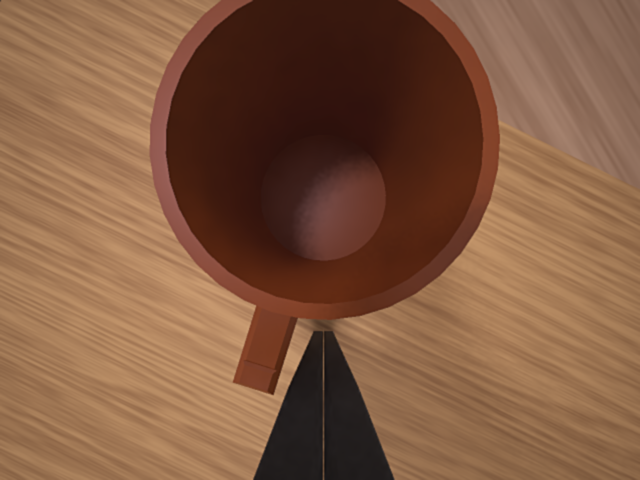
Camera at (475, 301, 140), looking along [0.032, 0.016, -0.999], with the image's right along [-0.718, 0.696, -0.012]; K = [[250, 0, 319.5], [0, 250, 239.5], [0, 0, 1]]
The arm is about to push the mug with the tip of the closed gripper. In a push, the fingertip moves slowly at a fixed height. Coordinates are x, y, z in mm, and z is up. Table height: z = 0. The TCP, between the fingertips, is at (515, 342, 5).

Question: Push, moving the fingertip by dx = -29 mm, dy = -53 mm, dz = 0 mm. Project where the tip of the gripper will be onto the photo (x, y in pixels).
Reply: (293, 228)

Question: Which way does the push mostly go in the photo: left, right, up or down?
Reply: up

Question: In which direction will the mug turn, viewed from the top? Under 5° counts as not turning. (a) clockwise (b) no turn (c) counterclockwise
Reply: a
